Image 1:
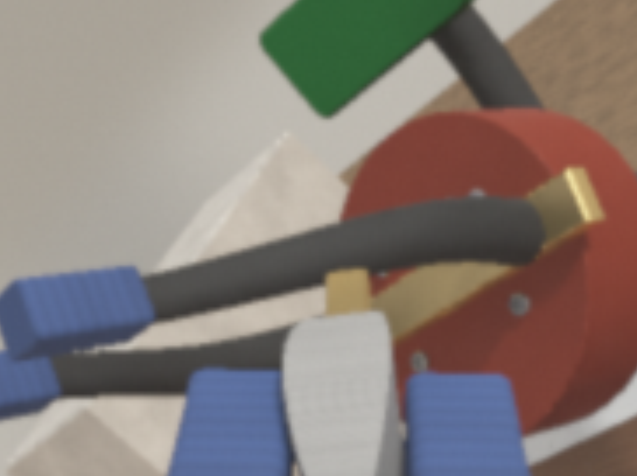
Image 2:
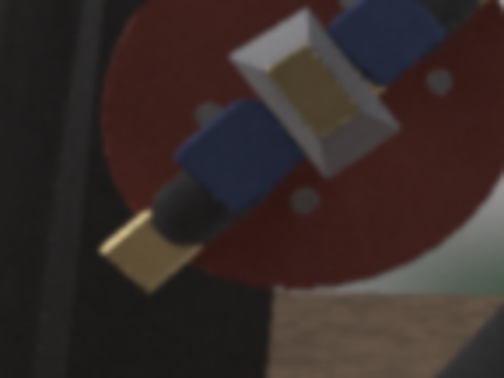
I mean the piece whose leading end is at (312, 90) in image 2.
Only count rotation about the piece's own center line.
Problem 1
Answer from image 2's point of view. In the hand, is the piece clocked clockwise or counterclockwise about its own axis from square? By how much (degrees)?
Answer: clockwise, 8 degrees
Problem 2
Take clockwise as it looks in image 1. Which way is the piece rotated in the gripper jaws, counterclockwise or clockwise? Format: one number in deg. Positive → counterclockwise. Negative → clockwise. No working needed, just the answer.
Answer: 8
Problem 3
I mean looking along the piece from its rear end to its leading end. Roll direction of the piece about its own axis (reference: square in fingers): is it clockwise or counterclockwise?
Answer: counterclockwise
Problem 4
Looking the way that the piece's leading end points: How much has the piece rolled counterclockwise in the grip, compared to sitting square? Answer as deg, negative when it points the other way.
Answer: 8
